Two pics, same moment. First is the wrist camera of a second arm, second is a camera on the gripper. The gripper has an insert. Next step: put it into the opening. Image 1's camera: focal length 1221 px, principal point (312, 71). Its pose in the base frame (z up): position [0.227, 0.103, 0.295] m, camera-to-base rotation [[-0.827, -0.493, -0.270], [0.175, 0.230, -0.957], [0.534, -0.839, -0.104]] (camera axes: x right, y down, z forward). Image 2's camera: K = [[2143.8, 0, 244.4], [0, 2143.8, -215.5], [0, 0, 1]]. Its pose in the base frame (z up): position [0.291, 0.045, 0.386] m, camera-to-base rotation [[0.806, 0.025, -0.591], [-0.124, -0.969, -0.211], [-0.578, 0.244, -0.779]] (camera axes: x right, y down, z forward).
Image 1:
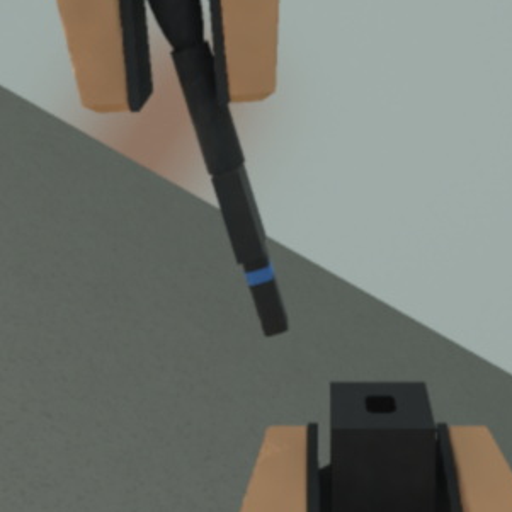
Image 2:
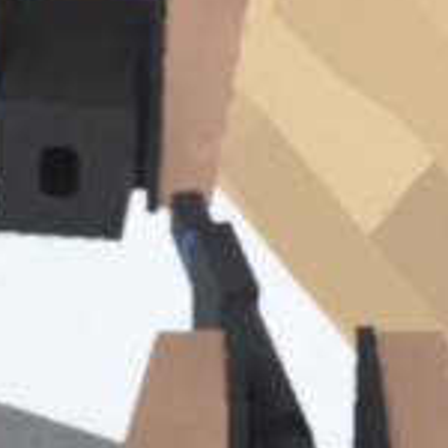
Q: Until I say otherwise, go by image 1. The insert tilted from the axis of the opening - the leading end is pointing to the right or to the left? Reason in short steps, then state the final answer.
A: Leading end at (276, 328)
30 mm back along its center line: (203, 91)
If it were straight, that would be at (275, 81)
The difference has a component of 72.8 px to the left
At about 8.56 px/mm, that's 72.8 / 8.56 = 8.5 mm
Its tail end leans asin(8.5 / 30) = 16° that way, so its leading end points to the right
Answer: right
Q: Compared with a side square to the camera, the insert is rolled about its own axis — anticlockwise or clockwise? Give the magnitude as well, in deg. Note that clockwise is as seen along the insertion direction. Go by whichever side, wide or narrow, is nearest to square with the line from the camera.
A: clockwise, 6°
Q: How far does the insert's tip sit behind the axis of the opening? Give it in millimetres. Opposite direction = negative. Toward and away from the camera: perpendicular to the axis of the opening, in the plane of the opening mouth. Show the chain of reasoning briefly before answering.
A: Image 1: leading end at (276, 328), opening at (380, 404)
Image 2: leading end at (185, 213), opening at (59, 172)
Let g be the gap along the axis, d the offset away from image 1's camera, and s the offset to the right in image 1
s ≈ -12.6 mm
In image 1 it looks 8.5 mm out along the axis: 0.92 g + 0.4 d + 0.02 s = 8.5
In image 2 it looks 0.5 mm out along the axis: 0.49 g + 0.85 d + 0.18 s = 0.5
Solving: g = 10.8 mm, d = -3.0 mm
Answer: -3.0
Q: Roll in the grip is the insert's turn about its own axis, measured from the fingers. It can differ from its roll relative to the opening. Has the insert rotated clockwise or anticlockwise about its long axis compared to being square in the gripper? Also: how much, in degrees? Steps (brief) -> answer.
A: Across its leading end, its midline runs from (264, 332) to (289, 324)
Square in the fingers, that would run from (264, 332) to (289, 324)
So it's rolled about 0°
Answer: 0°
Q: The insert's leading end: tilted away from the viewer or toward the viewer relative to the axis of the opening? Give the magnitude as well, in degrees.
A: 0°
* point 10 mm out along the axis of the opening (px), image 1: (381, 326)
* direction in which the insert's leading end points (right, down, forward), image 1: [0.28, 0.95, 0.13]
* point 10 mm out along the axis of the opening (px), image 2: (43, 225)
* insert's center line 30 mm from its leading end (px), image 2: (267, 414)
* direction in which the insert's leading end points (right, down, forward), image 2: [-0.23, -0.32, 0.92]
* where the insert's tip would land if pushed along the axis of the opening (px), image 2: (194, 155)
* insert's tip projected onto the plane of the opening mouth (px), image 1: (277, 413)
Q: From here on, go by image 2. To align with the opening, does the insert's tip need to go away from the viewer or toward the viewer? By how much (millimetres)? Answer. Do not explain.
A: away, 4.7 mm
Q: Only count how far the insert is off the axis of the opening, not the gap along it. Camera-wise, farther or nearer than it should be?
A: Nearer
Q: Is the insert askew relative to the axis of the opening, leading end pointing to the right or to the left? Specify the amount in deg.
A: left, 16°
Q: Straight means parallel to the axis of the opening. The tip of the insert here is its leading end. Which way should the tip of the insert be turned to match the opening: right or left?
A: Right
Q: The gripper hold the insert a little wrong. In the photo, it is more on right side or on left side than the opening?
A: Right side
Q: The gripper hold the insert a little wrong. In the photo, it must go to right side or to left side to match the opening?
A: Left side
